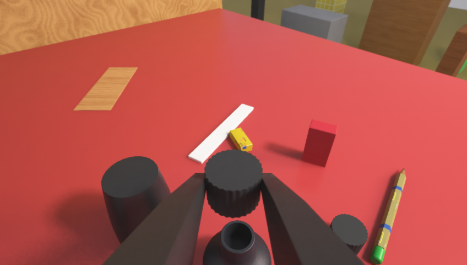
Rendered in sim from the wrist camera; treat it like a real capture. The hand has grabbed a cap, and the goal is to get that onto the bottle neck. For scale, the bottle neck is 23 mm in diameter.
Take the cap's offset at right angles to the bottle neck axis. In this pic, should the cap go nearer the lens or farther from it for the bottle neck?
Farther
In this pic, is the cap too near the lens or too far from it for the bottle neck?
Too near
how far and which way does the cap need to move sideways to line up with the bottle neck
2.8 mm right
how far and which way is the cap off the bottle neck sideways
2.8 mm left
